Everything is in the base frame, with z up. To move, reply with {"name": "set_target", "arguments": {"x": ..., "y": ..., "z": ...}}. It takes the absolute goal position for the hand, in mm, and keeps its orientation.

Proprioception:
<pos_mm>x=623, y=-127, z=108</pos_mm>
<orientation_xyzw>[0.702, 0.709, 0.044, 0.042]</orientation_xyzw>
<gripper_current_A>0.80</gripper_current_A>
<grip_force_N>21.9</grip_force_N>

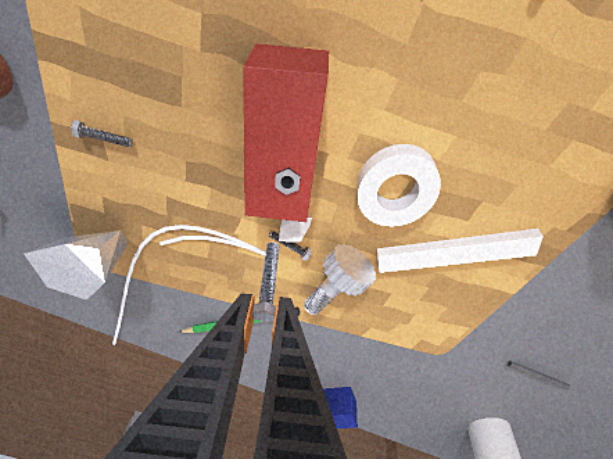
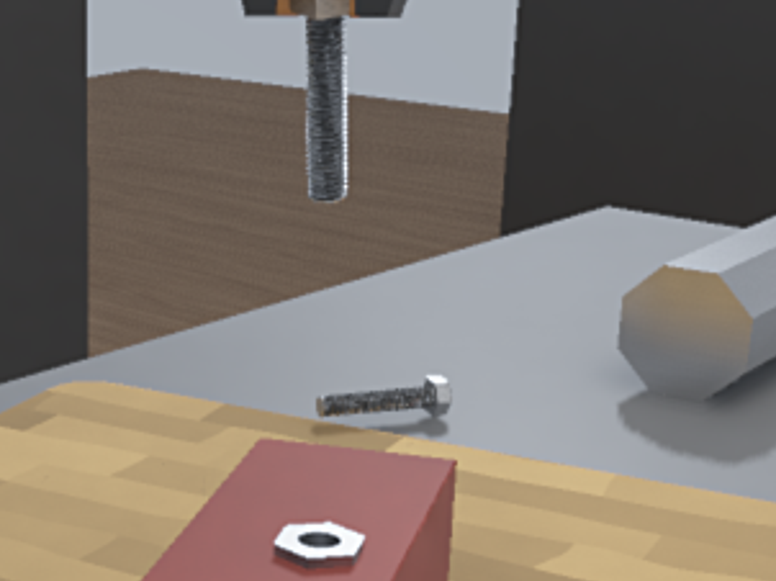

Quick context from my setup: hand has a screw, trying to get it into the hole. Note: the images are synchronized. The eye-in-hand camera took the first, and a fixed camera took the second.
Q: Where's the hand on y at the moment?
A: -127 mm
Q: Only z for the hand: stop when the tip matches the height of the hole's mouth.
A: {"name": "set_target", "arguments": {"x": 623, "y": -127, "z": 50}}
